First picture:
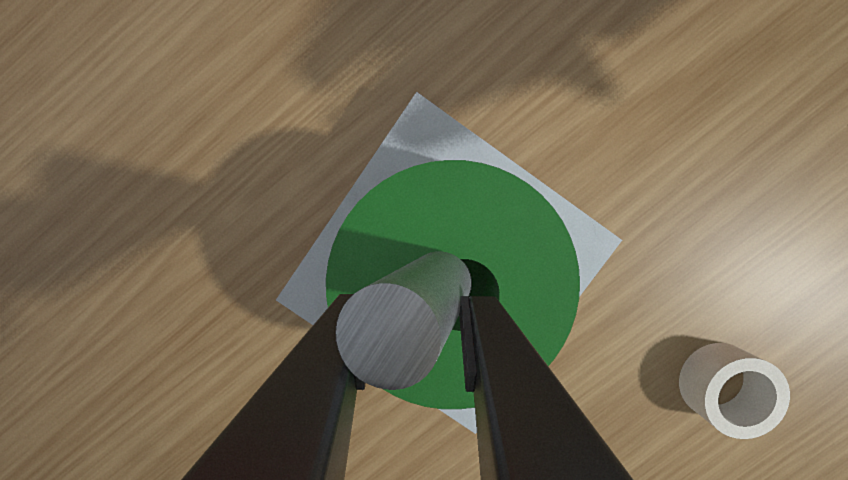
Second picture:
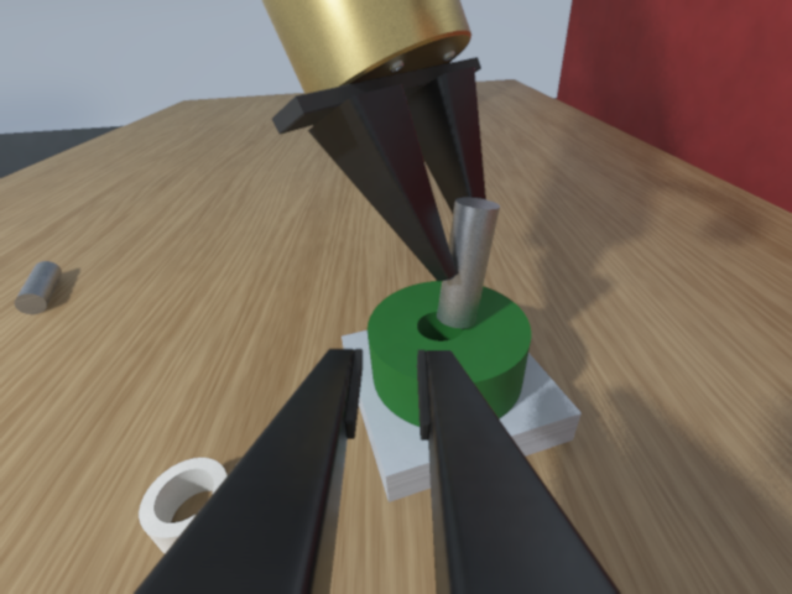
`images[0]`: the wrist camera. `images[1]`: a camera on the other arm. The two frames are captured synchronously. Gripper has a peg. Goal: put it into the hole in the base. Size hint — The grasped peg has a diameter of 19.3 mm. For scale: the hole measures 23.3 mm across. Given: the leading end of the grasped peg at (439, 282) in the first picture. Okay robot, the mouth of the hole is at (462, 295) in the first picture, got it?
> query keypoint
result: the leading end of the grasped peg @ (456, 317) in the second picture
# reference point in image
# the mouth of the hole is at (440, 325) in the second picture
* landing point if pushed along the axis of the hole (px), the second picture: (455, 321)
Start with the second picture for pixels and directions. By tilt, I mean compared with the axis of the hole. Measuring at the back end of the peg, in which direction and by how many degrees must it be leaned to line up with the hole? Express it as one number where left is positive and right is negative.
+7.5°
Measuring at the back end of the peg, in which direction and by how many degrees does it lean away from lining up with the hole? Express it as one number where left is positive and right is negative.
-7.5°
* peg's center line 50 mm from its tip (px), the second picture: (474, 220)
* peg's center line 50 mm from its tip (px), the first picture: (398, 325)
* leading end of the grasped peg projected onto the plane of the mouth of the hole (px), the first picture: (439, 280)
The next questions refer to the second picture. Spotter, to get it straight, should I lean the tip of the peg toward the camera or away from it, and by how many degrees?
Away from the camera, 8.8°
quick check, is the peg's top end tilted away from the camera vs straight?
yes
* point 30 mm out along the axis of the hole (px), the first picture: (473, 324)
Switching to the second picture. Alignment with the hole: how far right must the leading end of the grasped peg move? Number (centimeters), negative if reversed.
-0.77
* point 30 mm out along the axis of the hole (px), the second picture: (440, 274)
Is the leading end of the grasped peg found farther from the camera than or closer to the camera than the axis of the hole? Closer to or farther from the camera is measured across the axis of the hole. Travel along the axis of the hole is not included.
farther
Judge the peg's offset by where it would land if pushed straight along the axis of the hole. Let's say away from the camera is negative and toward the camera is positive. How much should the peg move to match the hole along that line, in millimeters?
+4.0 mm
